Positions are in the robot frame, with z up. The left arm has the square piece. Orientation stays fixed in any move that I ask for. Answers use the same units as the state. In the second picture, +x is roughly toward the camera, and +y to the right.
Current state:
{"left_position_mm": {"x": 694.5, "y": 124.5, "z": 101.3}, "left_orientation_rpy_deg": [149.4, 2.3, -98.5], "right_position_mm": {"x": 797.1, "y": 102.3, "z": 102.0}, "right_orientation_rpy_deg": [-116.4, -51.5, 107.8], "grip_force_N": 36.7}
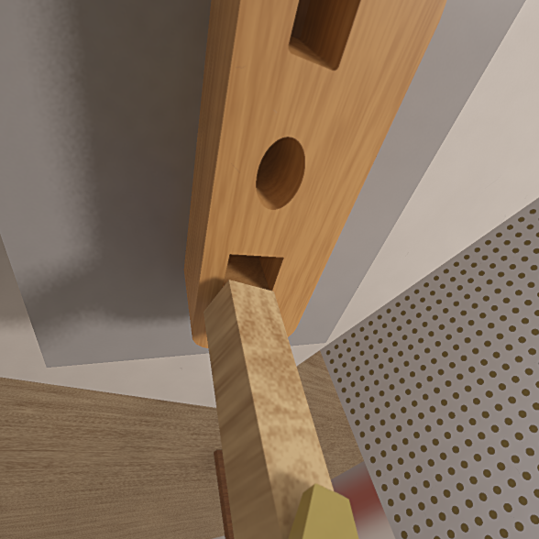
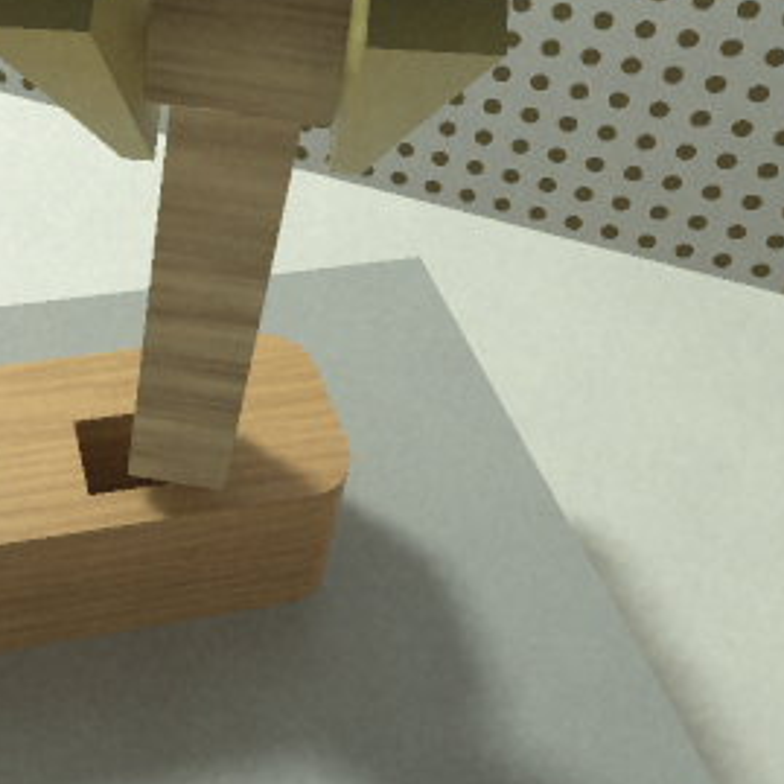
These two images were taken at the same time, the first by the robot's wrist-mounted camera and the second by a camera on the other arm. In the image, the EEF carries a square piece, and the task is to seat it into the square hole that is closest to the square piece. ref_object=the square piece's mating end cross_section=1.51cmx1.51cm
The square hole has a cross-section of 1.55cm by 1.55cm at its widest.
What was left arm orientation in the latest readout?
[149.4, 2.3, -98.5]
